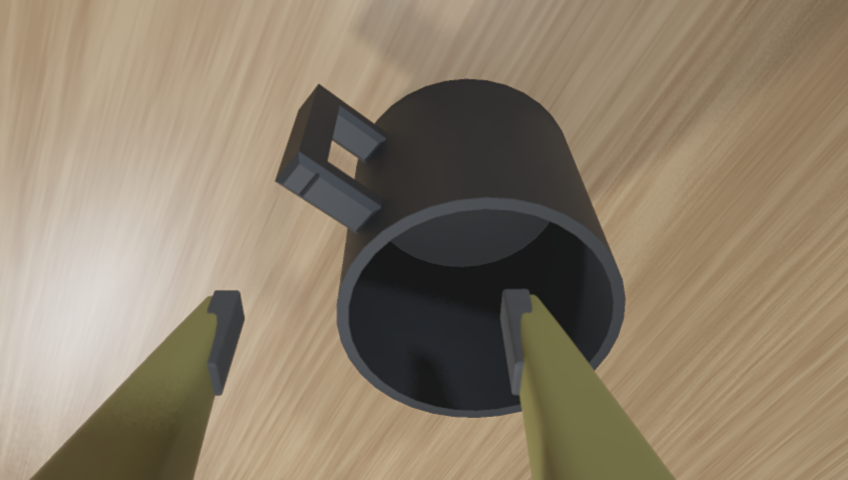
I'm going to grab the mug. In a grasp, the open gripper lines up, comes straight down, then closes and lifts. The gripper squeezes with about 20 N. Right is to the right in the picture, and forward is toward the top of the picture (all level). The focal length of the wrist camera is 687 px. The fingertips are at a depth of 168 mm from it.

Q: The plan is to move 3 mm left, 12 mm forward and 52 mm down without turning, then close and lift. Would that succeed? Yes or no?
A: No

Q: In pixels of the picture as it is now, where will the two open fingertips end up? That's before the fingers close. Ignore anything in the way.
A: (261, 160) and (474, 161)

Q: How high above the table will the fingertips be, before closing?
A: 54 mm
